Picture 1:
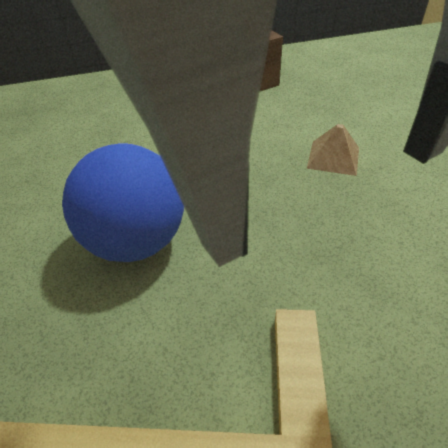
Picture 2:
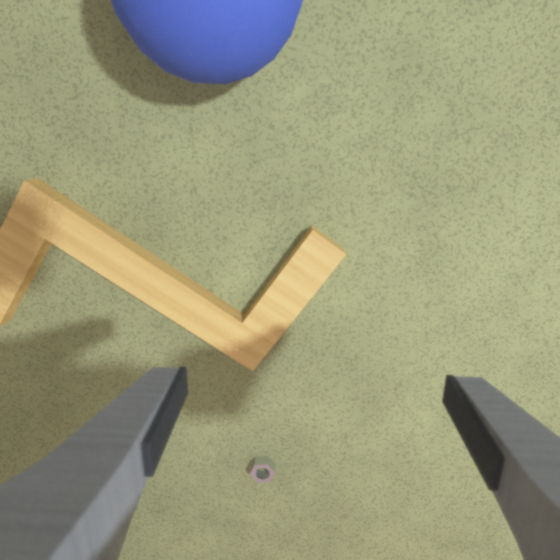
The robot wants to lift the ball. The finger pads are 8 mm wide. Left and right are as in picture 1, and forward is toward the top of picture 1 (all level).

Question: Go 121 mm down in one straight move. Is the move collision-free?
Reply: No
